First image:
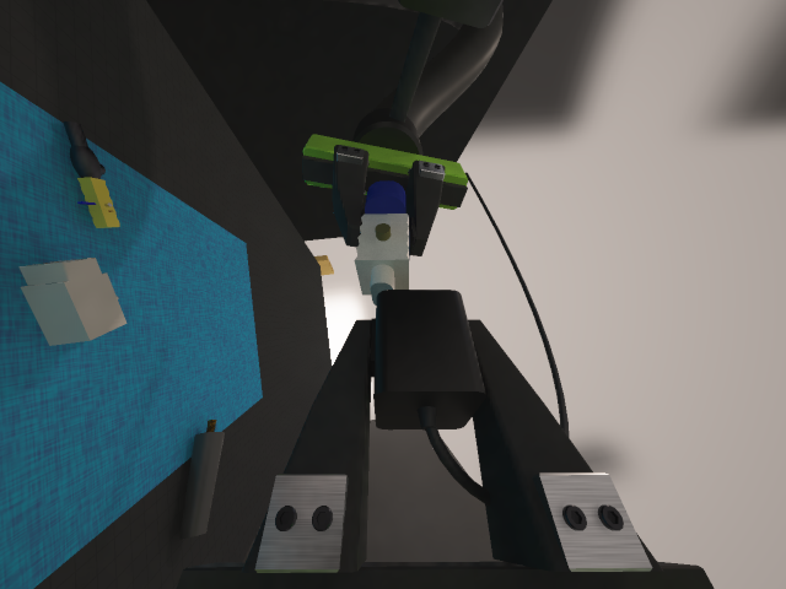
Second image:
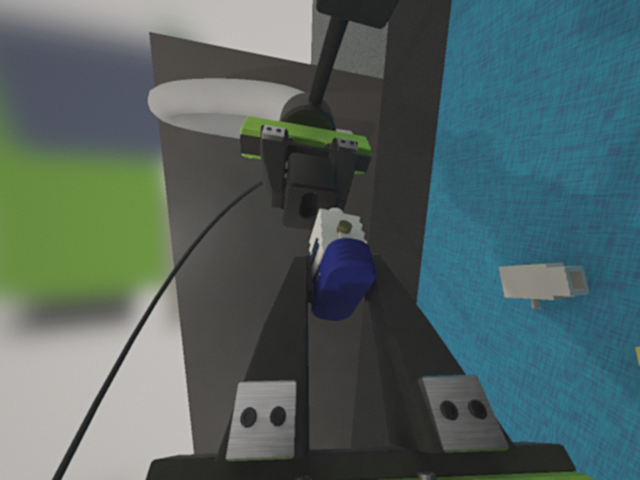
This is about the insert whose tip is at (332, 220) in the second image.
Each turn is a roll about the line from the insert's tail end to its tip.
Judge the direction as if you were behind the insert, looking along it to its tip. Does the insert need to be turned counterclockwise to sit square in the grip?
Yes
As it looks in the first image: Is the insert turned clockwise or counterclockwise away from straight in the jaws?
Counterclockwise
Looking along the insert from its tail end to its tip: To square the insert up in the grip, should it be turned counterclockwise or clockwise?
Counterclockwise
